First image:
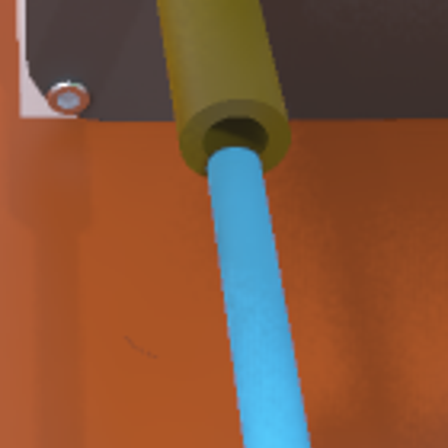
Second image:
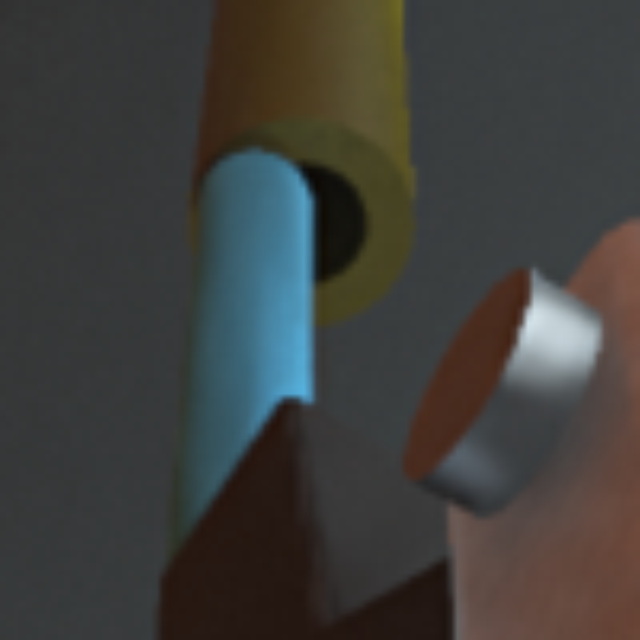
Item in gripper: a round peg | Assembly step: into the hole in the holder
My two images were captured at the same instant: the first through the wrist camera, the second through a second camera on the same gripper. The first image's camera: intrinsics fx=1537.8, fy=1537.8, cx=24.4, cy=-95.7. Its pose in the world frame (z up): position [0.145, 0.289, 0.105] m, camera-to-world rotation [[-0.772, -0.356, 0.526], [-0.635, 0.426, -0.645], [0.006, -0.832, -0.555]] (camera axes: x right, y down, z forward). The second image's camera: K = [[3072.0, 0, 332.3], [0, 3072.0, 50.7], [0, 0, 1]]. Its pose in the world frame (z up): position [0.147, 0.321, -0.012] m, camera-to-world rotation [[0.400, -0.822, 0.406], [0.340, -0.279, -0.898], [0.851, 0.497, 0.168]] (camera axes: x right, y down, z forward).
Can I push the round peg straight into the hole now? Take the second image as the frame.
No. Shift the round peg 2.1 mm right and 1.2 mm away from the camera. Then slide it straight in.
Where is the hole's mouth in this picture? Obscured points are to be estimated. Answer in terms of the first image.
[235, 141]
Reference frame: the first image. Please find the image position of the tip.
[233, 162]
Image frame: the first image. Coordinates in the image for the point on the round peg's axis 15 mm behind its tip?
[253, 292]
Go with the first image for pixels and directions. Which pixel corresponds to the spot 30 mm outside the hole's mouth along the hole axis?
[292, 426]
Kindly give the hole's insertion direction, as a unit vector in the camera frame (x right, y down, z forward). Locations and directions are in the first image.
[-0.02, -0.56, 0.83]
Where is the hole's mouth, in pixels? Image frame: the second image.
[300, 224]
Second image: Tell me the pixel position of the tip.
[254, 198]
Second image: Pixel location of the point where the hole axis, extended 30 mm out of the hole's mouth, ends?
[289, 557]
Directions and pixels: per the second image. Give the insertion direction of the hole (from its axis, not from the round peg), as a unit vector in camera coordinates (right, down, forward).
[0.00, -0.32, 0.95]
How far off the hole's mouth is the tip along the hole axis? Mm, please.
0.2 mm
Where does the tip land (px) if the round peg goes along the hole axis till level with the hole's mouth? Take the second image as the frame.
[254, 197]
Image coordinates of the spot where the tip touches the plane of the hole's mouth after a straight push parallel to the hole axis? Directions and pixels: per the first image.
[232, 161]
